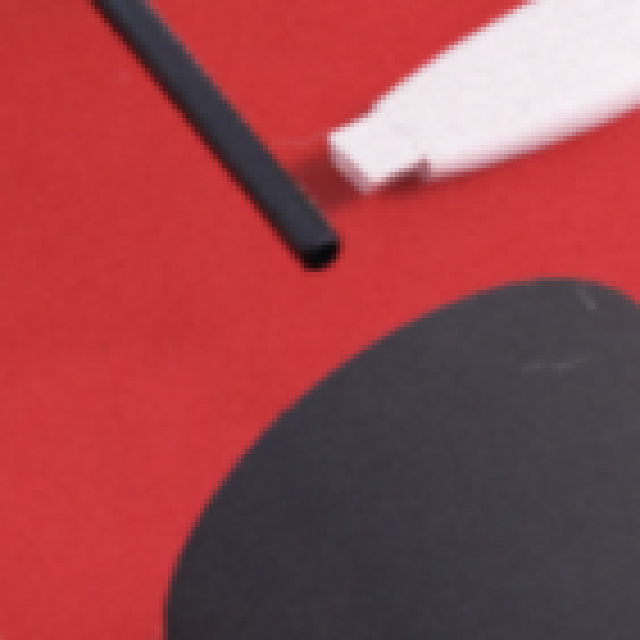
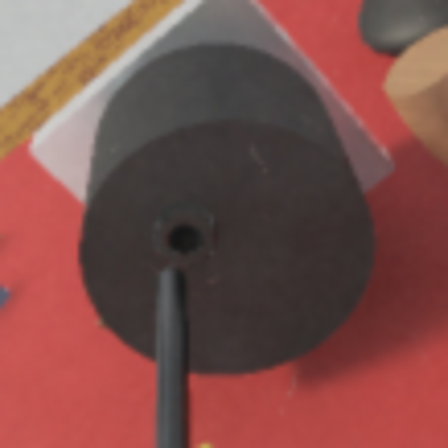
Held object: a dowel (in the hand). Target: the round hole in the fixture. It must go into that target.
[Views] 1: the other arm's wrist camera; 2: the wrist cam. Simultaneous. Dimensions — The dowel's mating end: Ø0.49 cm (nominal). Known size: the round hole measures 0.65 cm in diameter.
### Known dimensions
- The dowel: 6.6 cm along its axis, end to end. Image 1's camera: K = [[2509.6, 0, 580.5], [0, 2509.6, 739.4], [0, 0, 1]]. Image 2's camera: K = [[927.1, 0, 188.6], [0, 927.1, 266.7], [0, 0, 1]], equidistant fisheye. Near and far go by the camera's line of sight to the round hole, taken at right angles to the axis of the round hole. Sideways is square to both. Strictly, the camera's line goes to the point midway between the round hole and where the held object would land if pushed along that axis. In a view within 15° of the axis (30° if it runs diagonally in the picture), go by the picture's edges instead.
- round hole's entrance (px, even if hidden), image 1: (425, 408)
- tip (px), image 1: (324, 256)
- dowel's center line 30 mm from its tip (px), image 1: (169, 64)
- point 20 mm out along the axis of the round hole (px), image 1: (315, 273)
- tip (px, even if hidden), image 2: (172, 279)
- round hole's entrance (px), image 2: (185, 240)
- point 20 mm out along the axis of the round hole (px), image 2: (188, 299)
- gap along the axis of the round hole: 18.3 mm
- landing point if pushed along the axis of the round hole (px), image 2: (170, 226)
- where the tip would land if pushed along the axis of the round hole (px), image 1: (427, 380)
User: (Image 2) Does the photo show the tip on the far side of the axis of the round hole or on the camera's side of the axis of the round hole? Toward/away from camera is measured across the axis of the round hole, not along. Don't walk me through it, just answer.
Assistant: camera's side
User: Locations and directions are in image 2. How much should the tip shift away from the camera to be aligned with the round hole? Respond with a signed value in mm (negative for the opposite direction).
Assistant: +3.1
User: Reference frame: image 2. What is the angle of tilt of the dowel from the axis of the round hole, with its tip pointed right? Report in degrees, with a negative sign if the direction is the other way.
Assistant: +1
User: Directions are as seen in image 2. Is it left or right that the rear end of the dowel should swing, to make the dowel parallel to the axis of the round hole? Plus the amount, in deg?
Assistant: right, 1°
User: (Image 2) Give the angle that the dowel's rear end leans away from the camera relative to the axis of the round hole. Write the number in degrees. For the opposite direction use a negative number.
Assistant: -1
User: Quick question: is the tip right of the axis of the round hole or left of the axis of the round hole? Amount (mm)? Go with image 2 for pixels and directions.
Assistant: left, 2.6 mm
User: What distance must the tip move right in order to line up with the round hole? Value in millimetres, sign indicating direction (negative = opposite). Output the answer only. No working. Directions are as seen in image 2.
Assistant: +2.6
